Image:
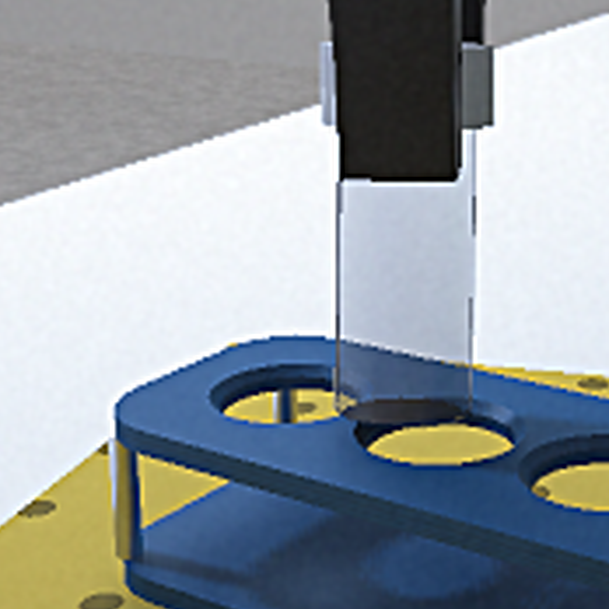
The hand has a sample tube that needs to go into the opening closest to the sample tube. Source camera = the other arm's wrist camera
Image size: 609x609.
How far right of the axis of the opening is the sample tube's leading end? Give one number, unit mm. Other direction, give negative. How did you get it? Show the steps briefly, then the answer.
Tip at (403, 412), opening at (440, 428)
Gap along the axis ≈ 2.8 mm
Pushed straight in, it lands at (403, 427)
Its miss has a component of 36.4 px left
Scale that way ≈ 5.75 px/mm
Offset = 36.4 / 5.75 = 6.3 mm
=> -6.3
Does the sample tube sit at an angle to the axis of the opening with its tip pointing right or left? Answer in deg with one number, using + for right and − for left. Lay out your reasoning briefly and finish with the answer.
Tip at (403, 412)
30 mm back along its center line: (405, 241)
If it were straight, that would be at (400, 246)
The difference has a component of 5.2 px right
At about 5.86 px/mm, that's 5.2 / 5.86 = 0.9 mm
Its top leans asin(0.9 / 30) = 2° that way, so its tip points left
=> -2
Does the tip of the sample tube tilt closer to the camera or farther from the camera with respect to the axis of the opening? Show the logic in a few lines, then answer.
Tip at (403, 412)
30 mm back along its center line: (405, 241)
If it were straight, that would be at (400, 246)
The difference has a component of 6.6 px farther from the camera
At about 1.62 px/mm, that's 6.6 / 1.62 = 4.1 mm
Its top leans asin(4.1 / 30) = 8° that way, so its tip points closer to the camera
=> closer
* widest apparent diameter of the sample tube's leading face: 123 px
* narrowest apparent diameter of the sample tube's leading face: 31 px
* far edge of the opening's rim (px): (439, 401)
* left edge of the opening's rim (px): (365, 430)
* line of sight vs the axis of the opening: 67 deg
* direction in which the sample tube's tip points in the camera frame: [-0.02, 1.00, 0.09]
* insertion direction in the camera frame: [0.00, 0.97, 0.23]
